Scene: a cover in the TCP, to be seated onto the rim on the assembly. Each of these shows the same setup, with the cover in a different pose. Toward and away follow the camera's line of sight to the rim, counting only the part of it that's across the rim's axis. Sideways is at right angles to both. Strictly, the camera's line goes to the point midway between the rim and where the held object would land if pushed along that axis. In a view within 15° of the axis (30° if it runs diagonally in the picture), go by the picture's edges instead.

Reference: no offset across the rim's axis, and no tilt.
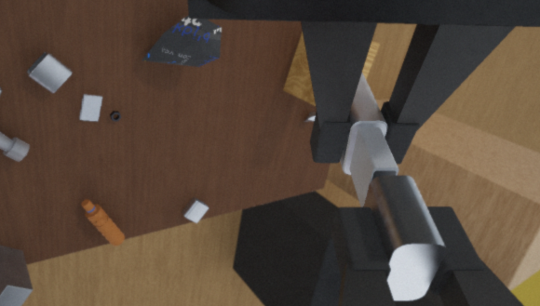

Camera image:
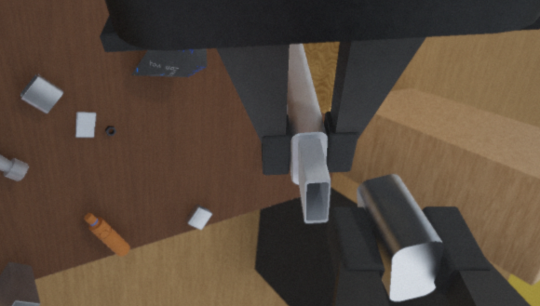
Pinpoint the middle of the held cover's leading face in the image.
(377,205)

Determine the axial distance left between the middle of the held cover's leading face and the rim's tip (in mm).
5.2 mm

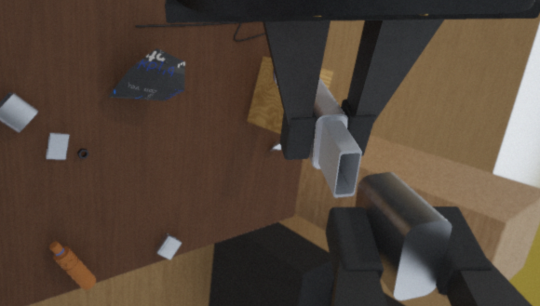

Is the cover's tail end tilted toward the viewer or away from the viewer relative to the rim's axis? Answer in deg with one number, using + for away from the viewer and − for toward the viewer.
-2

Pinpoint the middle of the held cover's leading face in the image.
(373,208)

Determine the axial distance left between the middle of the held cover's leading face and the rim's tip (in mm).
20.2 mm

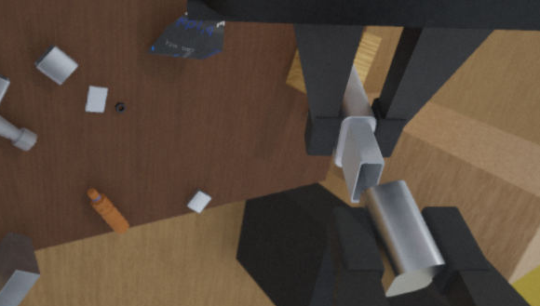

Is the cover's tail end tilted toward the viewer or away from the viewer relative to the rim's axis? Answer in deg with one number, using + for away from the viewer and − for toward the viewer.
18

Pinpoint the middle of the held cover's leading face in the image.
(378,202)

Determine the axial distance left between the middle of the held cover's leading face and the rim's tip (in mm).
14.4 mm

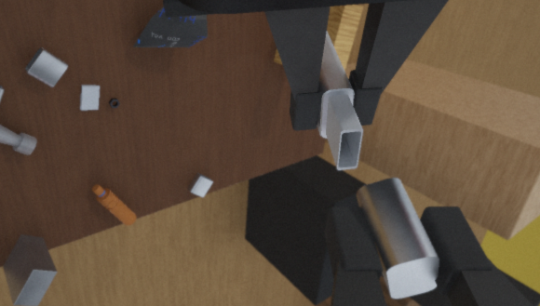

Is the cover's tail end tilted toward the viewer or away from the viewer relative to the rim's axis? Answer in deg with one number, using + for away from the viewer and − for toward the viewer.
6

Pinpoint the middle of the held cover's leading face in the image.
(380,203)

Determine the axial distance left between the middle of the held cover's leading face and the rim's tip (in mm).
30.2 mm

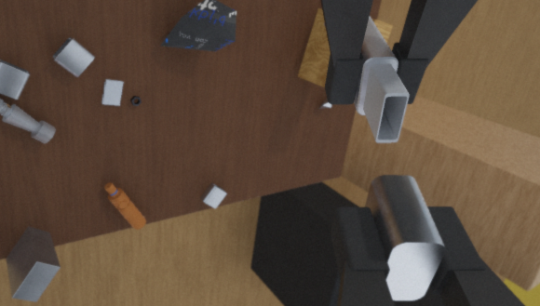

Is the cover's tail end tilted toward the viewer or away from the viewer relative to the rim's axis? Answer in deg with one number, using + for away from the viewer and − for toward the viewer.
-1

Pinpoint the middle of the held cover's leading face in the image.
(386,204)

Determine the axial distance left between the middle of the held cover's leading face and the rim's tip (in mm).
28.4 mm

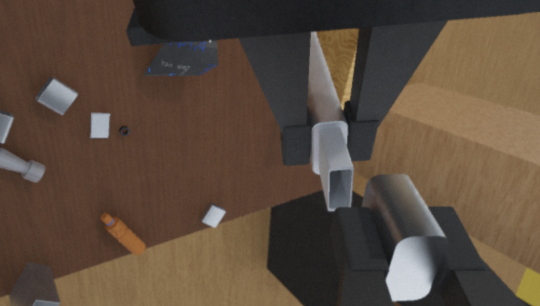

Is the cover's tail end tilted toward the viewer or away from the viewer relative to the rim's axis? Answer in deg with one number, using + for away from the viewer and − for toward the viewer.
-4

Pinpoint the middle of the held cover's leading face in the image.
(381,205)

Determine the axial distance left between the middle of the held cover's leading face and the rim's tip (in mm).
8.9 mm

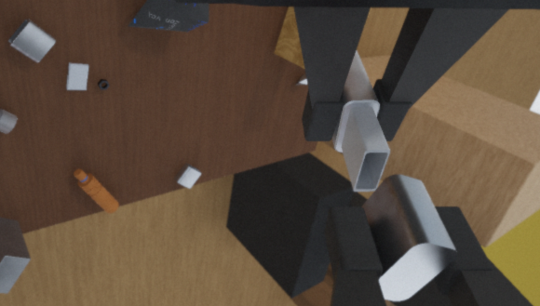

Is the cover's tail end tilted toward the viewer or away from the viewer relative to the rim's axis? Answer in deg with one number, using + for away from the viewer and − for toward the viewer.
-6

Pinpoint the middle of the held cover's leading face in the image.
(385,204)

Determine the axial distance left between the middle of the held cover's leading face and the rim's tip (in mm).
11.8 mm
